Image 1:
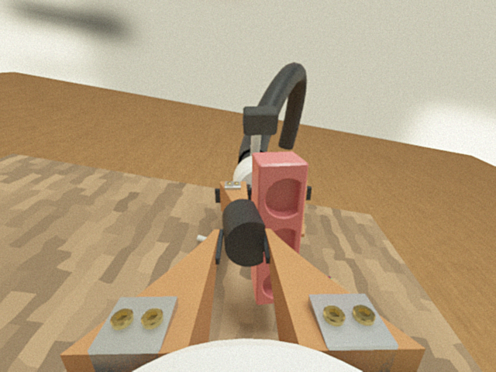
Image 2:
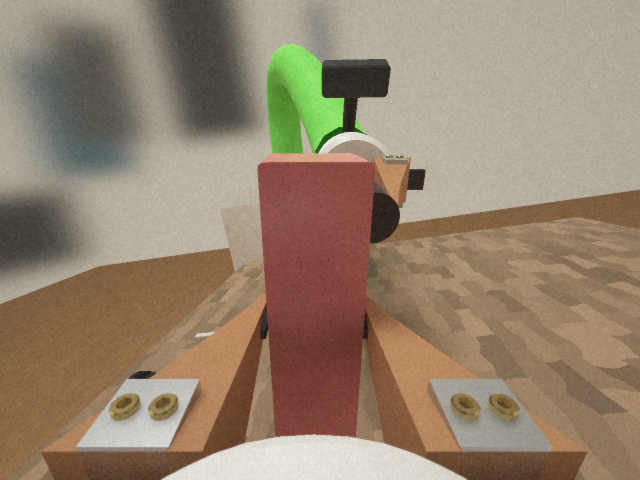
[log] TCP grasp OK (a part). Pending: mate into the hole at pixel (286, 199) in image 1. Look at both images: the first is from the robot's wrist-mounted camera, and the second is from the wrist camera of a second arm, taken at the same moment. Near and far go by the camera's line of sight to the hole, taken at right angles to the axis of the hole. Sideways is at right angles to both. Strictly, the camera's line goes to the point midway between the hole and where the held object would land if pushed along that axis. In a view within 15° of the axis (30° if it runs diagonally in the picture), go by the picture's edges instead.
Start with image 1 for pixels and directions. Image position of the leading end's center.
(241, 217)
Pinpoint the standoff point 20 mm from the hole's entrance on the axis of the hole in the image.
(294, 211)
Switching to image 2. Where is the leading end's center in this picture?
(373, 219)
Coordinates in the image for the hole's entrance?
(305, 216)
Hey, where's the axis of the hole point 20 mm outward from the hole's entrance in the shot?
(304, 205)
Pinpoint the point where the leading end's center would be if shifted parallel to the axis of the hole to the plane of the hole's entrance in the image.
(380, 227)
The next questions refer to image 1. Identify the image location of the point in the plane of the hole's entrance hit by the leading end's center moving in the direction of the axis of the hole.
(240, 208)
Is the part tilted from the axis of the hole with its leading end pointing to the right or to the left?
Left
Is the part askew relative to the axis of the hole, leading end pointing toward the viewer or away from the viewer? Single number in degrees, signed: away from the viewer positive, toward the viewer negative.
4
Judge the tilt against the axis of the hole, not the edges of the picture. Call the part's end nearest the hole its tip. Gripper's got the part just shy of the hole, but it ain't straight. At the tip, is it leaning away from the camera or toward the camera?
Away
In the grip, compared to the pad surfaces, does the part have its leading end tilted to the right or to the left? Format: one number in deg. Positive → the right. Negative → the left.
-7
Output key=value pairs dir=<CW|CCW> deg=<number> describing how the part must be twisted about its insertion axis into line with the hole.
dir=CCW deg=2
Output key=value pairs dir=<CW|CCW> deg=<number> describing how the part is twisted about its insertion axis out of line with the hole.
dir=CW deg=2
